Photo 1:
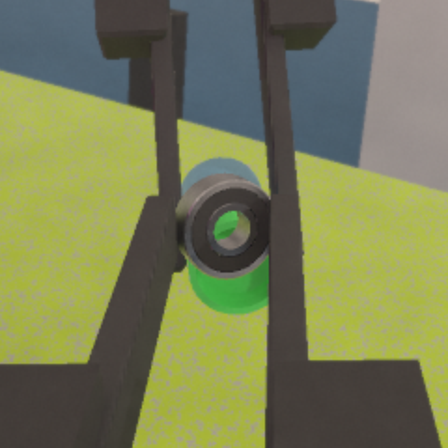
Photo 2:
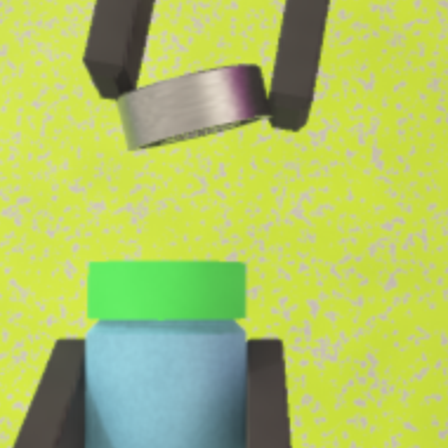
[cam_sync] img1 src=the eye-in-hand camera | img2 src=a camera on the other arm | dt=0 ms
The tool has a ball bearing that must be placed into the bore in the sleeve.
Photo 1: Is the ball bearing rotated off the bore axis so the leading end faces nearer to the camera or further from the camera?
further
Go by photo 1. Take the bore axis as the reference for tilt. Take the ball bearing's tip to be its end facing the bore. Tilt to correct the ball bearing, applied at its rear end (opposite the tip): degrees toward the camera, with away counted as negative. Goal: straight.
-4°
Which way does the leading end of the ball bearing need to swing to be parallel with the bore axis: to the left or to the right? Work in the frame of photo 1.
right
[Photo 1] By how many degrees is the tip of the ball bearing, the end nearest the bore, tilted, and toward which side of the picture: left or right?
15° to the left
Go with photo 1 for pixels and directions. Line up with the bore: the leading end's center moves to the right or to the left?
right
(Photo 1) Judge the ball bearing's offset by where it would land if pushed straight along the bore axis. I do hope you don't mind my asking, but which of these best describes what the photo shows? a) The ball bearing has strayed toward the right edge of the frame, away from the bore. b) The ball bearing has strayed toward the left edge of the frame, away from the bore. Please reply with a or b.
b
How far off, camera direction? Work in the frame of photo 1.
17 mm too close to the camera.
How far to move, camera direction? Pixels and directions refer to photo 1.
17 mm away from the camera.
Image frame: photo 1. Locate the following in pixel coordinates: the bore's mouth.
(240, 267)
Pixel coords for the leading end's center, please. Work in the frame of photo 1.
(220, 221)
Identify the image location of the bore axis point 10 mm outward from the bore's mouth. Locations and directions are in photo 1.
(247, 292)
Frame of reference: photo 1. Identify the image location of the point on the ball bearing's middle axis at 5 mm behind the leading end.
(230, 228)
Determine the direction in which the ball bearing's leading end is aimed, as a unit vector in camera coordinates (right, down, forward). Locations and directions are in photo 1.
[-0.41, -0.08, 0.91]
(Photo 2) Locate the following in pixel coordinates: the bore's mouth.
(167, 263)
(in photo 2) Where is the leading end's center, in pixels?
(200, 133)
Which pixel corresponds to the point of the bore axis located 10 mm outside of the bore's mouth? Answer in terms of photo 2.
(168, 186)
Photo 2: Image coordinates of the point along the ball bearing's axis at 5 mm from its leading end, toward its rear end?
(190, 90)
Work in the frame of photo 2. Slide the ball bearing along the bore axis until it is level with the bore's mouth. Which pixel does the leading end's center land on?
(199, 258)
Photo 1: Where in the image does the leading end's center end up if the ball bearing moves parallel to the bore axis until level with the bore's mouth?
(212, 192)
